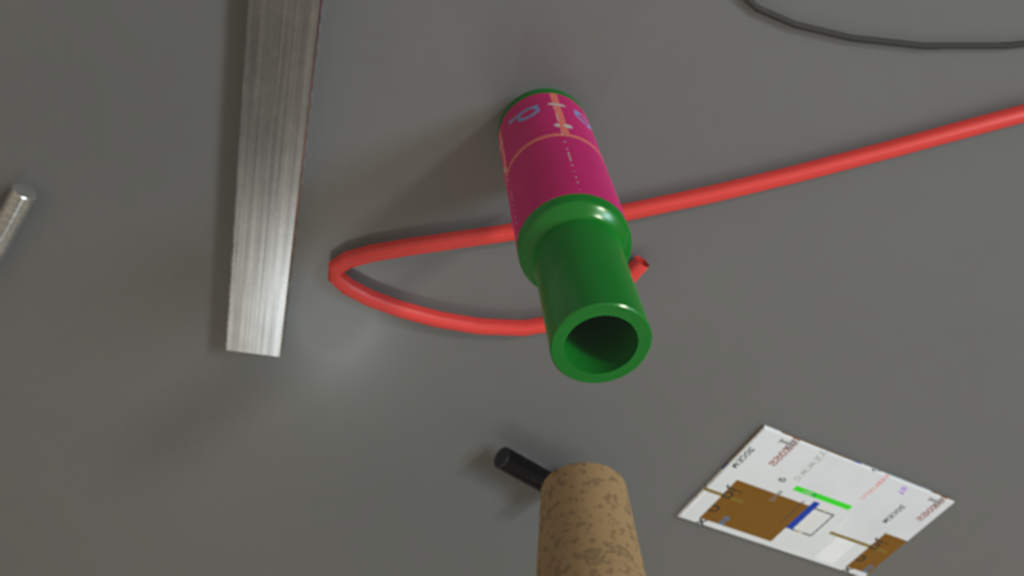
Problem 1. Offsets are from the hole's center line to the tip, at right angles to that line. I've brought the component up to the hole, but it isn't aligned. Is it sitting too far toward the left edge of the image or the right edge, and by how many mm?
The left edge, 10 mm
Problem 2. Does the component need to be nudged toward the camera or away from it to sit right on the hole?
Away from it
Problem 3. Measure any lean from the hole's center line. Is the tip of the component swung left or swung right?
It's swung right.
